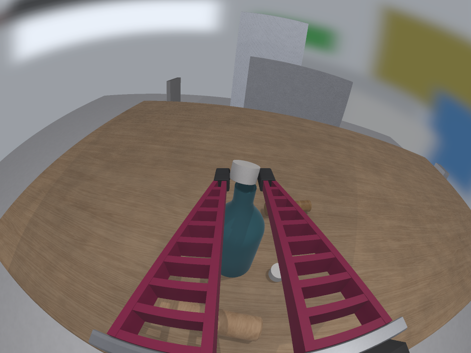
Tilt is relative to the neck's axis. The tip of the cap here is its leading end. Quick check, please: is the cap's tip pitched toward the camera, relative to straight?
Yes
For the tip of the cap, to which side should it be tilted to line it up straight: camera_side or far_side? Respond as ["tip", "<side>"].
["tip", "far_side"]
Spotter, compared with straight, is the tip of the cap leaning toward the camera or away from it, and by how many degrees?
Toward the camera, 21°
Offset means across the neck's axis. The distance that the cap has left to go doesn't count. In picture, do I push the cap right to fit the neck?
Yes
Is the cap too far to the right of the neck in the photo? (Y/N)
N
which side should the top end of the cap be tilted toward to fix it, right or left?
left
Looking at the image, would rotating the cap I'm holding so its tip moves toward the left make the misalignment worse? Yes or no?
Yes
